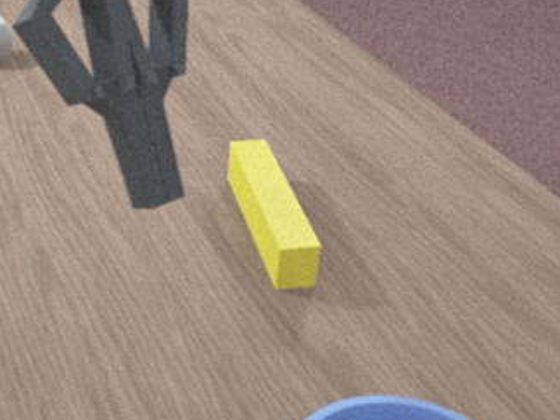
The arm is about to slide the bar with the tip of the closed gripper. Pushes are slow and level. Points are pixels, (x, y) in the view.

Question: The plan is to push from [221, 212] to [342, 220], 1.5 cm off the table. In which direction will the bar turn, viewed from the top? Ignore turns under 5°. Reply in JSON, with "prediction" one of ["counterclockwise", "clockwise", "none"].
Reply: {"prediction": "counterclockwise"}
